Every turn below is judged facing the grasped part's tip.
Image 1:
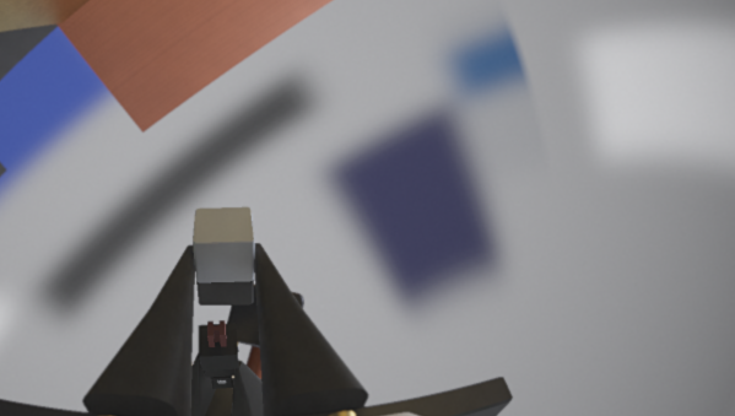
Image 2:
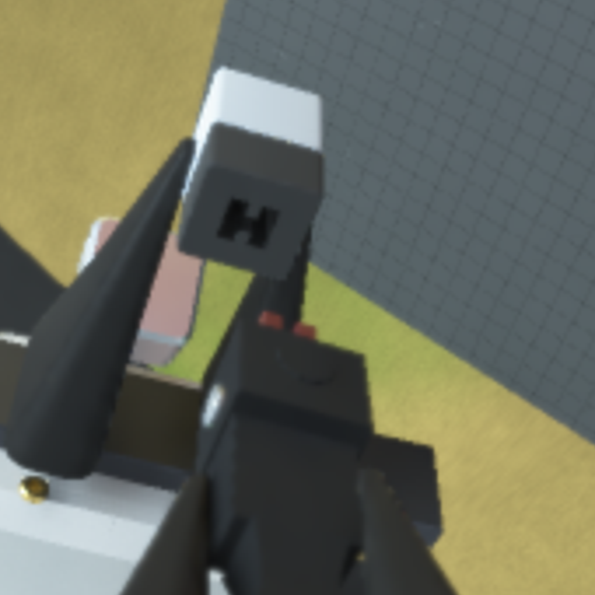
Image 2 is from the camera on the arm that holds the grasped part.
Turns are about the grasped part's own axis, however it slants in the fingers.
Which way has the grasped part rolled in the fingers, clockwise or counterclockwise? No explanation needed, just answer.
counterclockwise
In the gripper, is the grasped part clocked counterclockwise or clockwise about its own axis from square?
counterclockwise
